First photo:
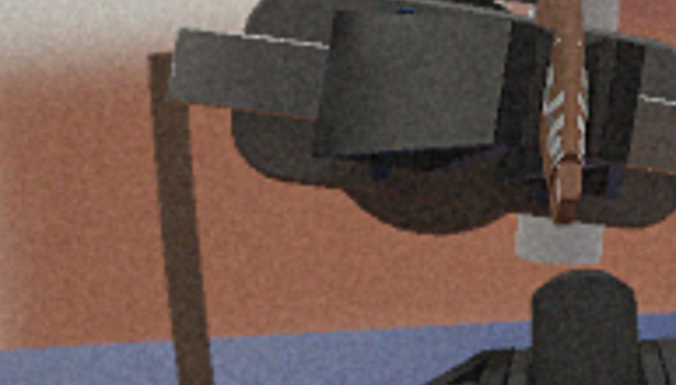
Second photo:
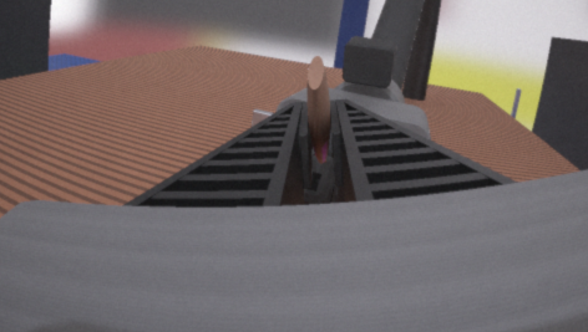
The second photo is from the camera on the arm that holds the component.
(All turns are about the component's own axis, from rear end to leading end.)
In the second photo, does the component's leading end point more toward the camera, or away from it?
away
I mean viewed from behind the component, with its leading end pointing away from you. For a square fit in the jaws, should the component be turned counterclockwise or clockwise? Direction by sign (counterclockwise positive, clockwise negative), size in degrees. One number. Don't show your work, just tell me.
7.4
